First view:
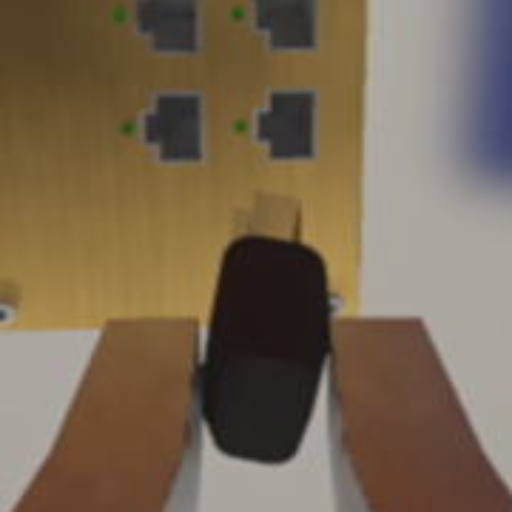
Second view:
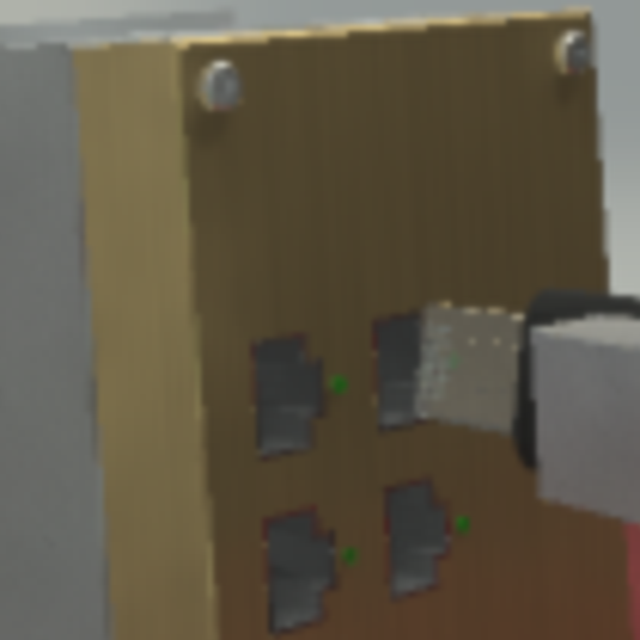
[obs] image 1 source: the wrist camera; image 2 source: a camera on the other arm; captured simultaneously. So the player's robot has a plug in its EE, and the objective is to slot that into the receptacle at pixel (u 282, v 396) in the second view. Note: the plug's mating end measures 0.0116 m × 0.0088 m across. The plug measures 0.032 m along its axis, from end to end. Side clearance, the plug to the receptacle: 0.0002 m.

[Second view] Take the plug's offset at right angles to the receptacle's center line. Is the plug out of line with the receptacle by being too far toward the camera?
No
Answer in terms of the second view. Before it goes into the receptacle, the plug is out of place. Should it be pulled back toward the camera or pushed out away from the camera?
Pulled back
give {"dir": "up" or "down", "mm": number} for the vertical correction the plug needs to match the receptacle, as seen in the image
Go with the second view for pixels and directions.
{"dir": "down", "mm": 6}
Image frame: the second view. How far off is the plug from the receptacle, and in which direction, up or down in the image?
6 mm up
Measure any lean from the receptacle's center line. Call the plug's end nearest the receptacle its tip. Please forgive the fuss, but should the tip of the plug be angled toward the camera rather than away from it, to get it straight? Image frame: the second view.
No
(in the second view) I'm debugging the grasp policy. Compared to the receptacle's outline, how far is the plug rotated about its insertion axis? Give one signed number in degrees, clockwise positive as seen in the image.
11°
